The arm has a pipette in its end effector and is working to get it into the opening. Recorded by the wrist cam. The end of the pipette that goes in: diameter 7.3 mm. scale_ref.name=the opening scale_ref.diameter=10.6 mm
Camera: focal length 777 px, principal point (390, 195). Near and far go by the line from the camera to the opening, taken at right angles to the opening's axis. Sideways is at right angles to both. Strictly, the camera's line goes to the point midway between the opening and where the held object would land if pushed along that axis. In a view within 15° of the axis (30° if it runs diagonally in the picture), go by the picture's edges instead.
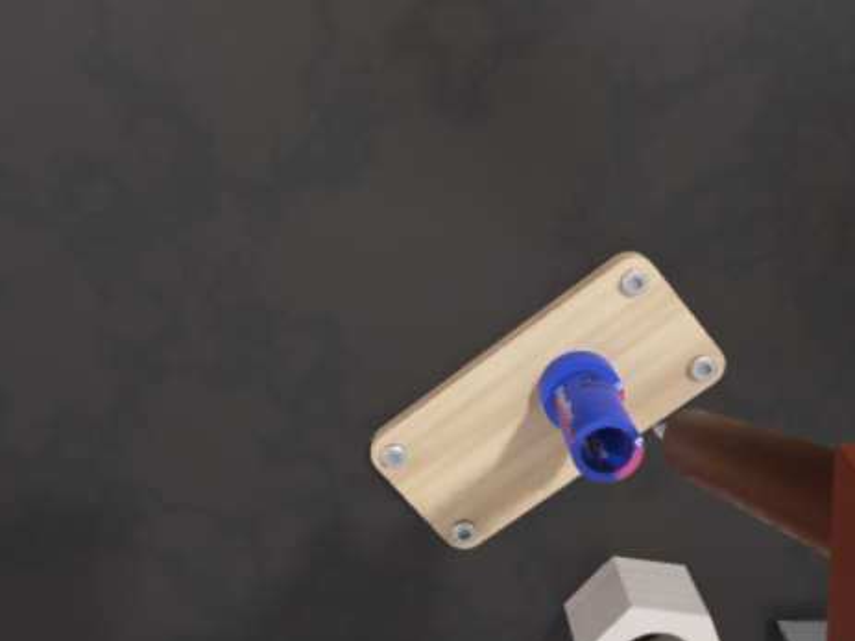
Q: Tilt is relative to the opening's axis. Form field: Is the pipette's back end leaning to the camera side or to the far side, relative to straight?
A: The back end leans 22° to the camera side.
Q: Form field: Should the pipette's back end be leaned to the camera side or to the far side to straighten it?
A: The back end should be leaned 22° to the far side.
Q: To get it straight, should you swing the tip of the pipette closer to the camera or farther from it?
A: closer
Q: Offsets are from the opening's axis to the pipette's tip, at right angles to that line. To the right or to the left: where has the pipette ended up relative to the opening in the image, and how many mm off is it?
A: To the right, 11 mm
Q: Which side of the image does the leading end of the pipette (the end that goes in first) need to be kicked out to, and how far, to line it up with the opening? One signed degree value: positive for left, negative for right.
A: -11°
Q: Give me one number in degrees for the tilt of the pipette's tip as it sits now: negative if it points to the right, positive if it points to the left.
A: +11°
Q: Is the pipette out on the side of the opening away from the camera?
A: No
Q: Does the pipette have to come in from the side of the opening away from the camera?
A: No
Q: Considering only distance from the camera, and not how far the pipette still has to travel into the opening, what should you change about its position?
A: Move it farther from the camera
